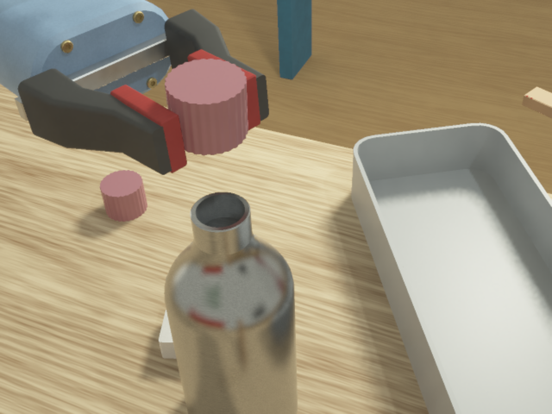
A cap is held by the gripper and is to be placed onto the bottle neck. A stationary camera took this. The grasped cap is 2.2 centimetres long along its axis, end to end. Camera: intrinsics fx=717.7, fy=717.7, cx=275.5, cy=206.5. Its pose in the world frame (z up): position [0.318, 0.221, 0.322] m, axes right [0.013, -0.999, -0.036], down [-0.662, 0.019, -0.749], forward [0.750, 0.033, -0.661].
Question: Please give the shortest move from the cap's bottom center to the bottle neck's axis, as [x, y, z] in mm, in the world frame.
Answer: [-6.4, -1.4, 0.0]
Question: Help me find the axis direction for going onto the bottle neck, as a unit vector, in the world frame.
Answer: [0.00, 0.00, -1.00]
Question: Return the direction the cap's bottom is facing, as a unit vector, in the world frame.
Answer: [0.04, 0.04, -1.00]
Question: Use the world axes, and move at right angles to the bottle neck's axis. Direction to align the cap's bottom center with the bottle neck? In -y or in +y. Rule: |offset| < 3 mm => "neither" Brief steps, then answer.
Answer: Move right ≈ 0.5 mm, along [0.15, -0.99, 0.00]
Move away from the camera ≈ -6.5 mm, along [0.99, 0.15, 0.00]
y: 0.5 × -0.99 + -6.5 × 0.15 = -1.5 mm
So: neither
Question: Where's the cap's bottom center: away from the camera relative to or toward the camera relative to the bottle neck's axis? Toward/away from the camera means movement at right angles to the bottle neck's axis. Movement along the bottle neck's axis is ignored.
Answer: away
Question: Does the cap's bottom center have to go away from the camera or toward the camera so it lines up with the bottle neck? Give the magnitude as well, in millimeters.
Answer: 6.5 mm toward
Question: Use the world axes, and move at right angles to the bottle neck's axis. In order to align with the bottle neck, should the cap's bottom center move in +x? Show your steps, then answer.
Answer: Move right ≈ 0.5 mm, along [0.15, -0.99, 0.00]
Move away from the camera ≈ -6.5 mm, along [0.99, 0.15, 0.00]
x: 0.5 × 0.15 + -6.5 × 0.99 = -6.4 mm
So: no
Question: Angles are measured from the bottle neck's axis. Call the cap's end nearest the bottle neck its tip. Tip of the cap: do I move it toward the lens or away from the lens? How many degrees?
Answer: Toward the lens, 2°
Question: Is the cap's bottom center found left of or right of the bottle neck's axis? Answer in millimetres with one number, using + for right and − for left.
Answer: -0.5
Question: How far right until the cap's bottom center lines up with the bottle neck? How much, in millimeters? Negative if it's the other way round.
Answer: 0.5
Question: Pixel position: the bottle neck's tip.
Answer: [220, 210]
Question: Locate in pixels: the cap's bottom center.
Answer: [209, 131]
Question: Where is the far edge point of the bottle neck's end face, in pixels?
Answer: [218, 192]
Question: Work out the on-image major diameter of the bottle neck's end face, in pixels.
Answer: 58
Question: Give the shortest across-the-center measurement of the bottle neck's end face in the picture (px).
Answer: 38
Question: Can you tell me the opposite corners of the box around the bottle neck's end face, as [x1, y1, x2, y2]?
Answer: [191, 191, 249, 230]
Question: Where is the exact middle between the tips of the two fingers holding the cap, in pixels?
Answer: [214, 123]
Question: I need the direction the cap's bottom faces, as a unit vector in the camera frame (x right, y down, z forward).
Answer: [0.00, 0.73, 0.69]
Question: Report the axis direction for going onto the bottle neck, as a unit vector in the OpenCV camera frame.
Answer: [0.04, 0.75, 0.66]
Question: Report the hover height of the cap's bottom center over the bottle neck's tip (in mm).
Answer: 33.6
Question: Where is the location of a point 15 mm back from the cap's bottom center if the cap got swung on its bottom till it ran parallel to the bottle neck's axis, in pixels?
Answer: [205, 96]
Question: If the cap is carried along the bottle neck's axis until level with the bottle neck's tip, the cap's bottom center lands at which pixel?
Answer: [217, 200]
